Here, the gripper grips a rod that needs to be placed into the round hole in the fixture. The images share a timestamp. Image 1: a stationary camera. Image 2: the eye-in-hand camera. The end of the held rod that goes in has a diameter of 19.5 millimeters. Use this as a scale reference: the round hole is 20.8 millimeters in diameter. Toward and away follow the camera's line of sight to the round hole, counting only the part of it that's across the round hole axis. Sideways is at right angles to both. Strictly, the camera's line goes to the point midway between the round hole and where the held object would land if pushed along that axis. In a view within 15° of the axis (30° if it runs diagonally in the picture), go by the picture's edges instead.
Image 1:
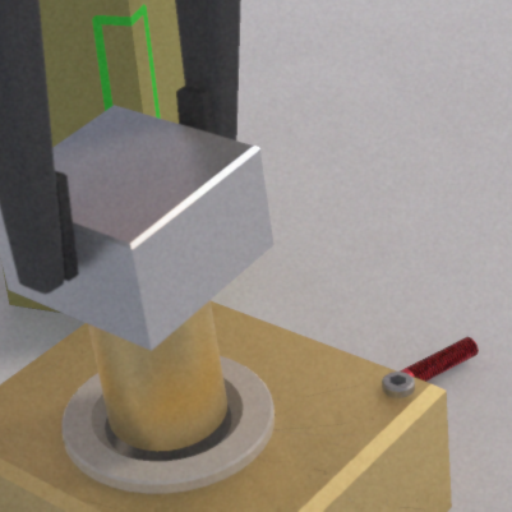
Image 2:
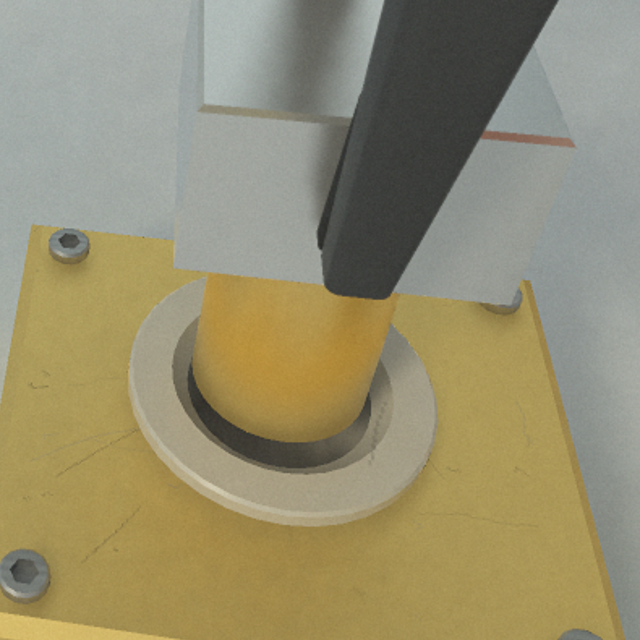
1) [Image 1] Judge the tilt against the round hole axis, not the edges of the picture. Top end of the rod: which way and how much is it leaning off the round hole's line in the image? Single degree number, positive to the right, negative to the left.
-2°

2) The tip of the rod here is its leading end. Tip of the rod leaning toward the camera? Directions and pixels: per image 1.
No
